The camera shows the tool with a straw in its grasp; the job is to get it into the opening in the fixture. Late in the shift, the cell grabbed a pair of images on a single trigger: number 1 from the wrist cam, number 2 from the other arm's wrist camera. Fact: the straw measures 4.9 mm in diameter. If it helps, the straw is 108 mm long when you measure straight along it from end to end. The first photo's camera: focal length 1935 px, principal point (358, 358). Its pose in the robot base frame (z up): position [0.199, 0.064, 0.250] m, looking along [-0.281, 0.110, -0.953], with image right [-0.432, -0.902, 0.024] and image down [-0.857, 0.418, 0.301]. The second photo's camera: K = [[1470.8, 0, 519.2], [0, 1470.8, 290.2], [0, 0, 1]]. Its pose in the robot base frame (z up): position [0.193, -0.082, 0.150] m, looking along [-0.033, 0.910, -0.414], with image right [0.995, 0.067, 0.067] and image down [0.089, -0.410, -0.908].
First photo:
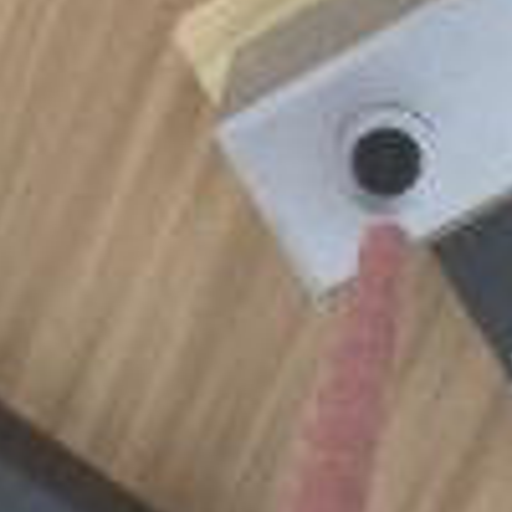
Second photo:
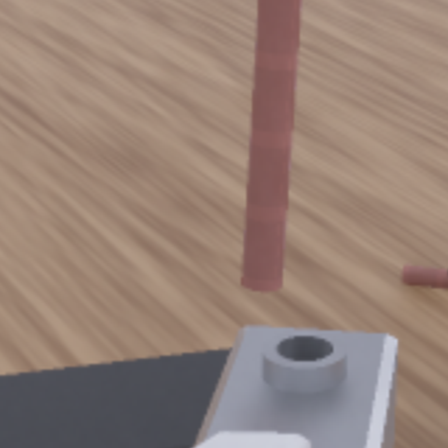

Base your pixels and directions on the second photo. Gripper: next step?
Swing the straw's rear end 4° to the left and 4° nearer to the camera, pivoting on its tip. Move the straw 5.1 mm to the right and 4.2 mm nearer to the camera. Then slide it straight in.
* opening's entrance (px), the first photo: (386, 162)
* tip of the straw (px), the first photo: (386, 246)
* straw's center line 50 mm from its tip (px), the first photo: (347, 419)
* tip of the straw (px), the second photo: (261, 284)
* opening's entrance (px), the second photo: (304, 348)
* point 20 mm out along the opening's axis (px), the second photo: (305, 192)
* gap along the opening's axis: 6.5 mm
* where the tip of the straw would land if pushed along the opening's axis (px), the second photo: (262, 333)
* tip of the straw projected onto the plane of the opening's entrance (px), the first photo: (384, 230)
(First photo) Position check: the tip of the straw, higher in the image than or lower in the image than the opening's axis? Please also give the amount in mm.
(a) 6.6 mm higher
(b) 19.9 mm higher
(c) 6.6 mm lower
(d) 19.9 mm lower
c
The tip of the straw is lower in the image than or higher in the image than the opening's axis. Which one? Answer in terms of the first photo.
lower
